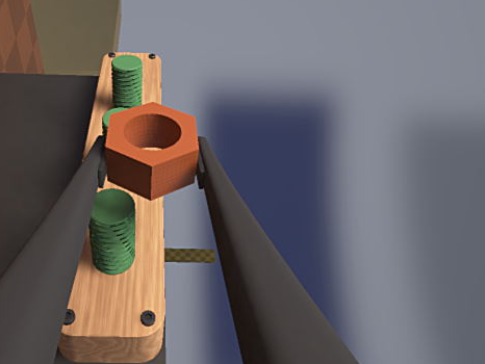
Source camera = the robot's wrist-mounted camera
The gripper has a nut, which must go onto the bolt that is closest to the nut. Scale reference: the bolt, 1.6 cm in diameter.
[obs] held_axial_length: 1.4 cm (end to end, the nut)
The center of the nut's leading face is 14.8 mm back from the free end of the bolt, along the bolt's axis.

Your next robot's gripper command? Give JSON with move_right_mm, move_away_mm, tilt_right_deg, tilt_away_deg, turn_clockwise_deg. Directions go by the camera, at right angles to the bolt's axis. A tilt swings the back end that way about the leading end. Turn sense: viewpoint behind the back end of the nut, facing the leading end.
{"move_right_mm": -12.5, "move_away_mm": -2.5, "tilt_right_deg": 0, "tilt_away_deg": 0, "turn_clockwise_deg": 0}
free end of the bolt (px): (111, 204)
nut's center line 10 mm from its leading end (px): (152, 140)
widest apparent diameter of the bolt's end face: 45 px
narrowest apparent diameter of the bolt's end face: 34 px
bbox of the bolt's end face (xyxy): [88, 188, 133, 222]
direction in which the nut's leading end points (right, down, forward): [-0.04, 0.79, 0.61]
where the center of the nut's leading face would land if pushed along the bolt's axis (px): (149, 198)
